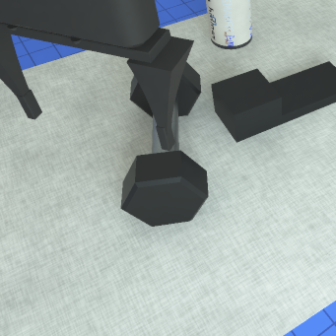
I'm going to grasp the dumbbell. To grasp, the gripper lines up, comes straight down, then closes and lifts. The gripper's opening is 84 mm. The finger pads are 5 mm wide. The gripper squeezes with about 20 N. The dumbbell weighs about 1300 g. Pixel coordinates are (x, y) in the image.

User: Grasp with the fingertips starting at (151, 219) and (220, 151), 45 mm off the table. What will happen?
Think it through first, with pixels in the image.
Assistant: Way in: clear.
The fingers overlap it by 17 mm from their tips.
They meet a corner or a slope.
That's too steep for friction to hold.
Answer: It slips out of the fingers as they lift.
